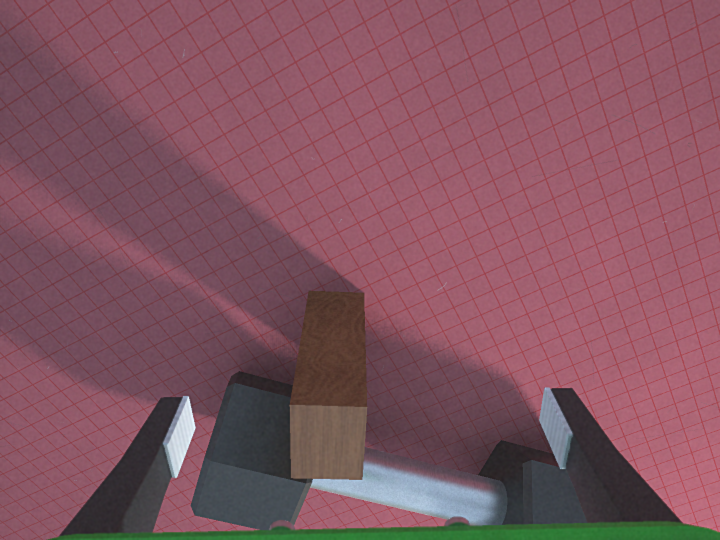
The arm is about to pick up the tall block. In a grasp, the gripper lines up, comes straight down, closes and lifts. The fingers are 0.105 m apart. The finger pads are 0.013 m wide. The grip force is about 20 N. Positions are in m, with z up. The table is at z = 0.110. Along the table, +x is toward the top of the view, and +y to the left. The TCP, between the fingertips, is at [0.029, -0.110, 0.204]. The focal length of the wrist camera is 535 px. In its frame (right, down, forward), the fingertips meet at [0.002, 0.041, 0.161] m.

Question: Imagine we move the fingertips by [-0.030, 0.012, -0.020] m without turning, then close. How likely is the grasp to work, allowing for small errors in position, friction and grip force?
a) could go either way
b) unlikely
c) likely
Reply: c

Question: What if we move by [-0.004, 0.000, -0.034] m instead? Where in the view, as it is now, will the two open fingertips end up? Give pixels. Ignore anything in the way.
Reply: [219, 355] and [510, 348]

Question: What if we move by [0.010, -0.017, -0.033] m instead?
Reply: [261, 322] and [563, 315]

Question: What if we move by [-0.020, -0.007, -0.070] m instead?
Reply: [258, 336] and [499, 330]

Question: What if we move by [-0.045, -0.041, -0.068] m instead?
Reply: [338, 385] and [570, 380]

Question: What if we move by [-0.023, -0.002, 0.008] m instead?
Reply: [202, 486] and [544, 478]

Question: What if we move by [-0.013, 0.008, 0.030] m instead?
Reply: [139, 527] and [539, 518]

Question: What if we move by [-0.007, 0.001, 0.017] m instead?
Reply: [176, 472] and [554, 463]

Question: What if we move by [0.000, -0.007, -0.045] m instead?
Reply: [243, 328] and [521, 322]
